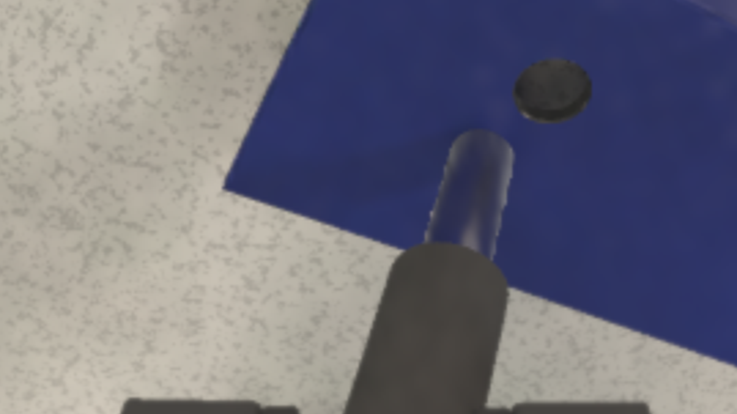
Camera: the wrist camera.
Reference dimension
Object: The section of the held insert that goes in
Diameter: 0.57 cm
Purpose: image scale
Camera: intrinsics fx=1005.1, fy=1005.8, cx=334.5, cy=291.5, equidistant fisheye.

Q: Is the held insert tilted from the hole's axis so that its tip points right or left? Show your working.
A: Tip at (482, 153)
20 mm back along its center line: (440, 317)
If it were straight, that would be at (500, 324)
The difference has a component of 58.1 px left
At about 13.42 px/mm, that's 58.1 / 13.42 = 4.3 mm
Its back end leans asin(4.3 / 20) = 12° that way, so its tip points right
Answer: right
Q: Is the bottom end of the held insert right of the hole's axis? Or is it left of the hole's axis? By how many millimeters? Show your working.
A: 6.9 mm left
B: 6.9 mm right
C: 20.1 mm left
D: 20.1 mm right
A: Tip at (482, 153), hole at (552, 92)
Gap along the axis ≈ 0.7 mm
Pushed straight in, it lands at (482, 148)
Its miss has a component of 78.6 px left
Scale that way ≈ 11.43 px/mm
Offset = 78.6 / 11.43 = 6.9 mm
Answer: A
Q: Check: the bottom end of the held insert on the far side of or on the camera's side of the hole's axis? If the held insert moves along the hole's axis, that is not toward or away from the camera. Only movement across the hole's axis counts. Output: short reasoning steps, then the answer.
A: Tip at (482, 153), hole at (552, 92)
Gap along the axis ≈ 0.7 mm
Pushed straight in, it lands at (482, 148)
Its miss has a component of 45.1 px away from the camera
Scale that way ≈ 9.09 px/mm
Offset = 45.1 / 9.09 = 5.0 mm
Answer: far side
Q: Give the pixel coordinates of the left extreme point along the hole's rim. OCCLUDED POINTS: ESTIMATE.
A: (515, 97)
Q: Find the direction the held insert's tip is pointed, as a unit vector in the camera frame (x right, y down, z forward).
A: [0.26, -0.71, 0.66]
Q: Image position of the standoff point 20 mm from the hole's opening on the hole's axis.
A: (586, 257)
